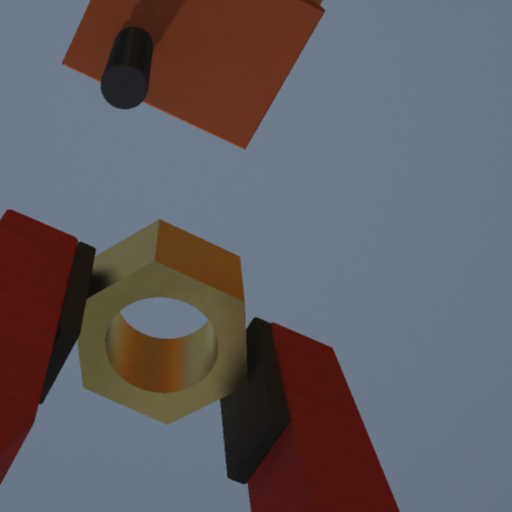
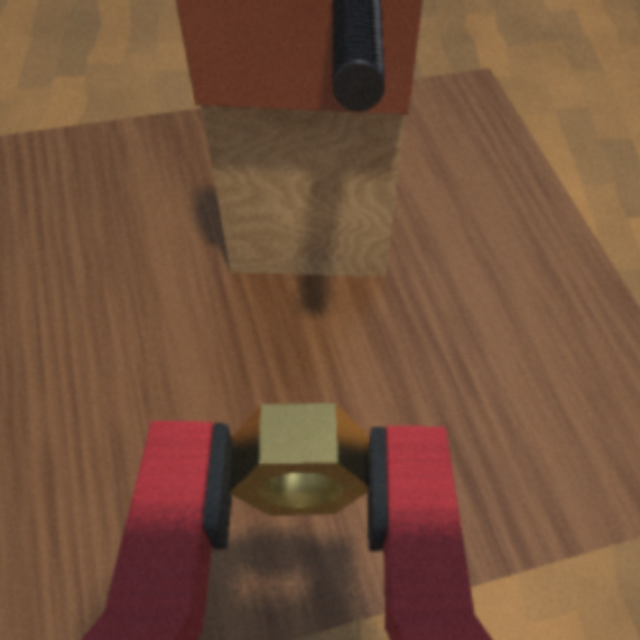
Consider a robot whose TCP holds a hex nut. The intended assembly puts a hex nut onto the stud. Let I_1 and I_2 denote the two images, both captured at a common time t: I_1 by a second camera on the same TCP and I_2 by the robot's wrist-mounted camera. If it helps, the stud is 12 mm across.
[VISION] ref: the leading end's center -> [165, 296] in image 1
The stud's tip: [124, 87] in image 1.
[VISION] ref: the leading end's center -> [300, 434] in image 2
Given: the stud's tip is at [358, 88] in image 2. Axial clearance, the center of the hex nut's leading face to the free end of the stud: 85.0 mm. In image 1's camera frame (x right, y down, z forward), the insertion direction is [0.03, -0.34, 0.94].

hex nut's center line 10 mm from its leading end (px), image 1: [161, 345]
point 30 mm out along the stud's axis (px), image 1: [114, 132]
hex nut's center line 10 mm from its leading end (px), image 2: [300, 490]
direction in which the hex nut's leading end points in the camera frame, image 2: [-0.05, -0.89, 0.45]
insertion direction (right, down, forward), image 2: [-0.02, -0.89, 0.45]
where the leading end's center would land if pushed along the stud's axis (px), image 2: [311, 102]
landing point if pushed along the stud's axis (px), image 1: [169, 92]

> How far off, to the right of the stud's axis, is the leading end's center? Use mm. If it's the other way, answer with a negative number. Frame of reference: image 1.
+11

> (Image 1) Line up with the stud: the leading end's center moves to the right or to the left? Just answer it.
left
